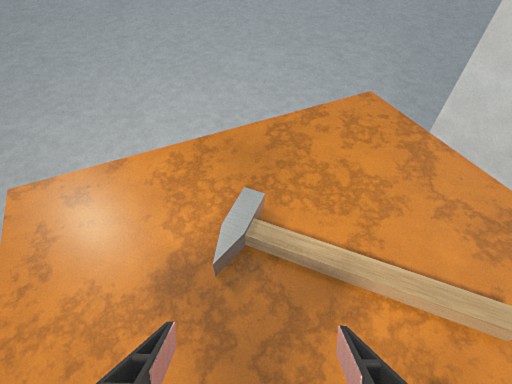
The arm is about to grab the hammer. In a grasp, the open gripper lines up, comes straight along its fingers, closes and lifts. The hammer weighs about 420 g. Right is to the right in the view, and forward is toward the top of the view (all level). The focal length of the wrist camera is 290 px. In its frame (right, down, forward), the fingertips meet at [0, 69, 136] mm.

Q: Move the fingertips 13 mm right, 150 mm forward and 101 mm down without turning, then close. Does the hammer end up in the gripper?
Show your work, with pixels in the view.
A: Open fingertips: [232, 212] and [303, 214]
Their height above the table: 13 mm
Way in: a finger hits the hammer at [229, 225].
Answer: No

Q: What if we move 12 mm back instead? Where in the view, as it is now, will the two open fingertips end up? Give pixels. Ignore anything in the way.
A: [170, 363] and [342, 368]

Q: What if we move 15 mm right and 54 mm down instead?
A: [217, 361] and [342, 364]

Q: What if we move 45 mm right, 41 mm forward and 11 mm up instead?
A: [268, 247] and [410, 250]

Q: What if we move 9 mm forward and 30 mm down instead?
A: [189, 334] and [323, 338]
